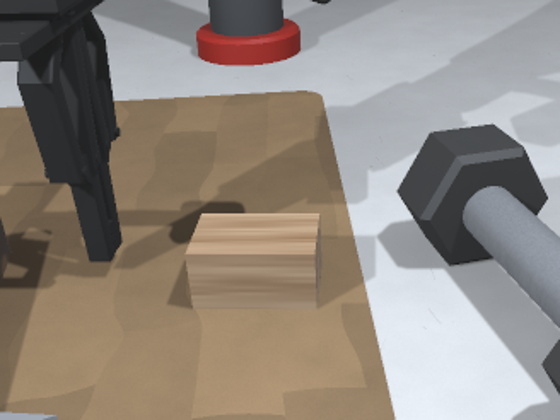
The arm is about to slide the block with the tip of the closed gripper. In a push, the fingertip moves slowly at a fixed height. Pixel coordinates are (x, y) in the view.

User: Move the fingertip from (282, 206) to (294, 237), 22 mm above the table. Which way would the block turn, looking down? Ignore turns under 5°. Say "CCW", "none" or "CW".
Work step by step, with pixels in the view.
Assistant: In the view, it goes mostly down.
The center of mass is at (257, 260). Projected to the push's height, it's at (256, 243).
The push's line passes right of the center of mass.
Pushing down, right of the center of mass, turns it clockwise.
Answer: CW
